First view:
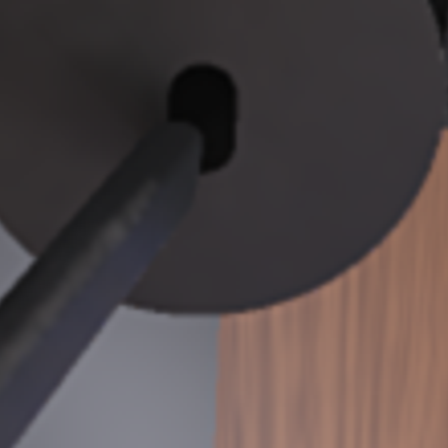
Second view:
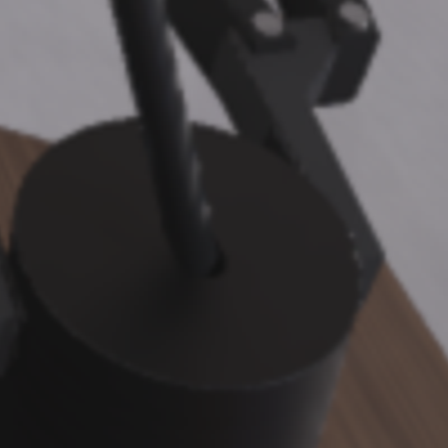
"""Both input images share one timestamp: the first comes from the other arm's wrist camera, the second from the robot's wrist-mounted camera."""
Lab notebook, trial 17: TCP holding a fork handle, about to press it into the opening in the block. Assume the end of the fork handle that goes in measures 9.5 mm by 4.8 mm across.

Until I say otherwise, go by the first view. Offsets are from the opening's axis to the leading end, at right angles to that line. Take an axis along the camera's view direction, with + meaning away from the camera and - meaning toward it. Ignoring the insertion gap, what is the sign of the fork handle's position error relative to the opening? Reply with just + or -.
+

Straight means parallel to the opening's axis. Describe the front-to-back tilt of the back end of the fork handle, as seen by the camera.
Leaning away from the camera

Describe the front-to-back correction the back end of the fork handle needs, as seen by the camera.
Leaning toward the camera

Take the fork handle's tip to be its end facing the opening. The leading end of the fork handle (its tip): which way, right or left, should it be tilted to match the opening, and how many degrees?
Left, 20°

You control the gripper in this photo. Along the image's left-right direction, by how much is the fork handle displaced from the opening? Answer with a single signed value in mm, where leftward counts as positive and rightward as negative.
+1.4 mm

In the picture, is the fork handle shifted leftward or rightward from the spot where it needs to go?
It's shifted leftward.

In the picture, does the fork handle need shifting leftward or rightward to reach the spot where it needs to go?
It needs shifting rightward.
